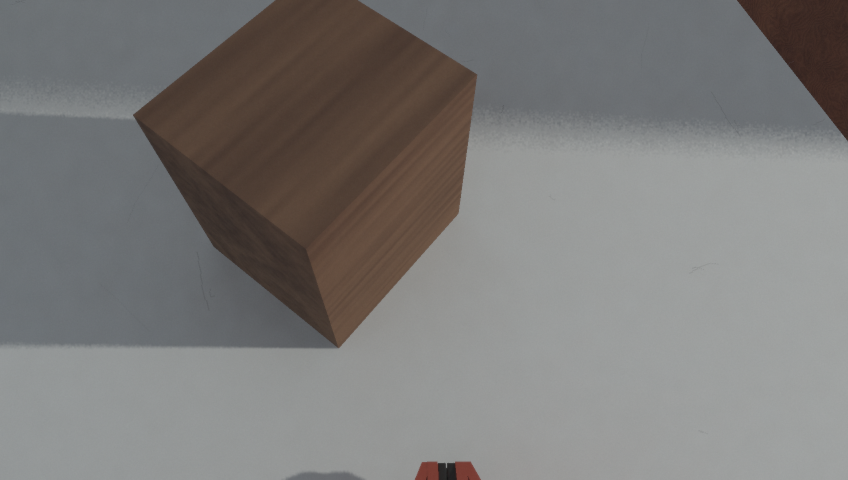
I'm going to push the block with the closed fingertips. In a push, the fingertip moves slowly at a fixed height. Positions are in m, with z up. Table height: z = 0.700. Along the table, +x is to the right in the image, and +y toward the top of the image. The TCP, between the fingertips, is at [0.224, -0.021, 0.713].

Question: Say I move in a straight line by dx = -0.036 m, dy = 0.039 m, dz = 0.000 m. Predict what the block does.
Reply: It slides, and turns clockwise by about 10° (seen from above).

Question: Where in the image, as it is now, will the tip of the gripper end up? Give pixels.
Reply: [300, 307]

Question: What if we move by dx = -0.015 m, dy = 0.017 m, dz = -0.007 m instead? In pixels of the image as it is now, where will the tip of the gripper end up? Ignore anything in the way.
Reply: [384, 400]

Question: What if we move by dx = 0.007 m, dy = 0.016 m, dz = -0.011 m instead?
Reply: [472, 407]
